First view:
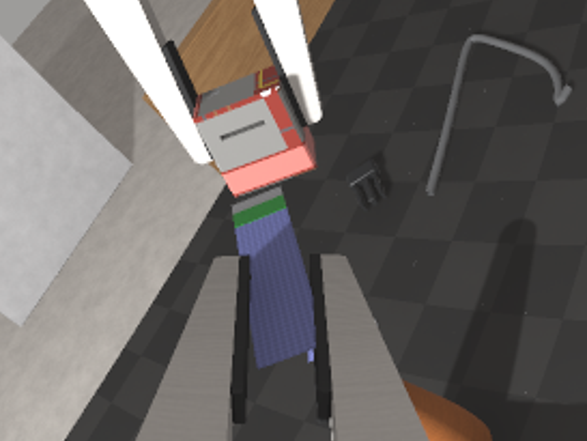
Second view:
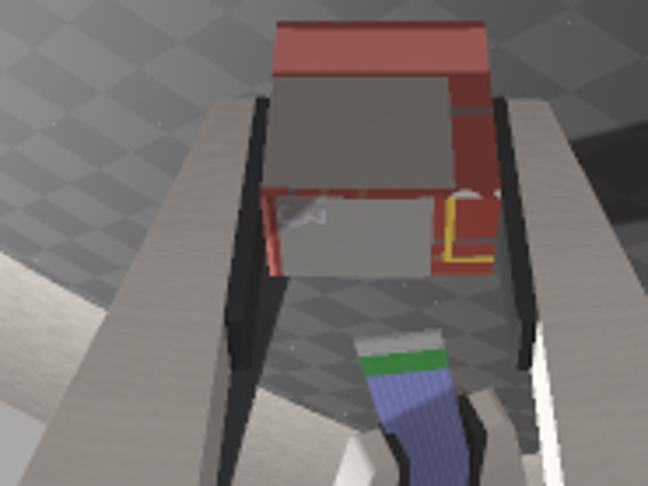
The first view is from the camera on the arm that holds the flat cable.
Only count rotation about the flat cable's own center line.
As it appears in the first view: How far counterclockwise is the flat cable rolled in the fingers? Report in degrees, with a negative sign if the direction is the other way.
21
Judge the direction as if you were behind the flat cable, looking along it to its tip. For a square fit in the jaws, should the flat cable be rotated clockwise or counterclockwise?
Clockwise
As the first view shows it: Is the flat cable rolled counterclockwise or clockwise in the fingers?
Counterclockwise
